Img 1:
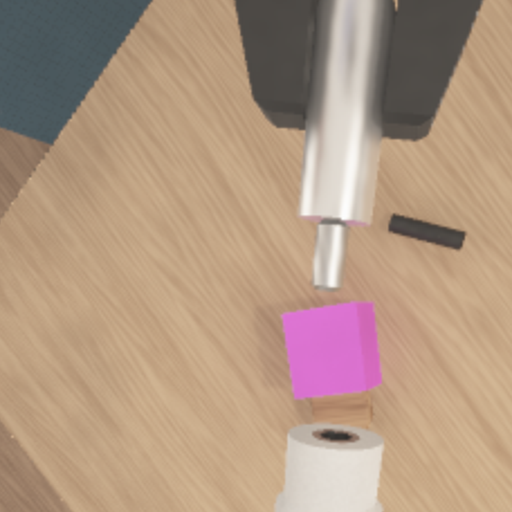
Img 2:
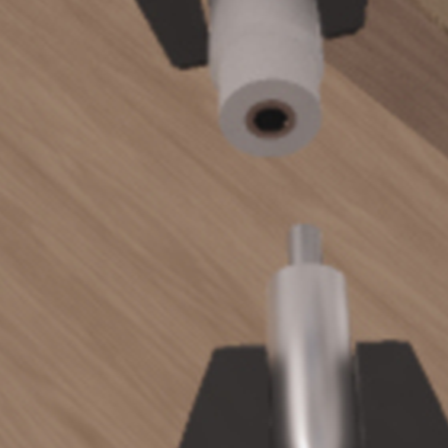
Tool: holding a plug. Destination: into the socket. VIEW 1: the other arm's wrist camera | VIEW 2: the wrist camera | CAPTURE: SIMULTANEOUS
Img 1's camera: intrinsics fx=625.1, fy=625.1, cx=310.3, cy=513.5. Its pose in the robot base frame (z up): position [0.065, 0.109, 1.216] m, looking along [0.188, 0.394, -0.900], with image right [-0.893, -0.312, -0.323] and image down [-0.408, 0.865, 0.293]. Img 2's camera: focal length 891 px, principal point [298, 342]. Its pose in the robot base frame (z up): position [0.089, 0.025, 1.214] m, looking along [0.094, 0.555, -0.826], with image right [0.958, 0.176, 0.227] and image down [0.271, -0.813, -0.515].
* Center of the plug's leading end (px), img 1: [326, 291]
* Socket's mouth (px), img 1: [335, 436]
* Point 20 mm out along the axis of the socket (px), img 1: [346, 324]
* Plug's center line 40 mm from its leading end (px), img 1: [357, 8]
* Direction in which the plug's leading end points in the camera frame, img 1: [-0.11, 0.93, 0.35]
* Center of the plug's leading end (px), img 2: [303, 231]
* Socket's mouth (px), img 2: [270, 120]
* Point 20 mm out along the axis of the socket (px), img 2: [276, 205]
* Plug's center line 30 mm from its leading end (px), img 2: [312, 398]
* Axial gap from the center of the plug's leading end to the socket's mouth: 25.1 mm
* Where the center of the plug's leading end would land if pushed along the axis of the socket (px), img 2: [293, 121]
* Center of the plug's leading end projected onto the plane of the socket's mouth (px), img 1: [314, 433]
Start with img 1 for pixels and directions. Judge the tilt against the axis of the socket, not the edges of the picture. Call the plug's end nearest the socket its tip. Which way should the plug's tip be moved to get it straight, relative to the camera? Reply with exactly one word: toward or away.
away
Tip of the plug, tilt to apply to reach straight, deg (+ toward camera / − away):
-2.1°
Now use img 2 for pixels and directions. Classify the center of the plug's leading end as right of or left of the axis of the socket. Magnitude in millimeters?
Right, 4.0 mm
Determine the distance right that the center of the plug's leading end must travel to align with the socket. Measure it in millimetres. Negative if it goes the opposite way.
-4.0
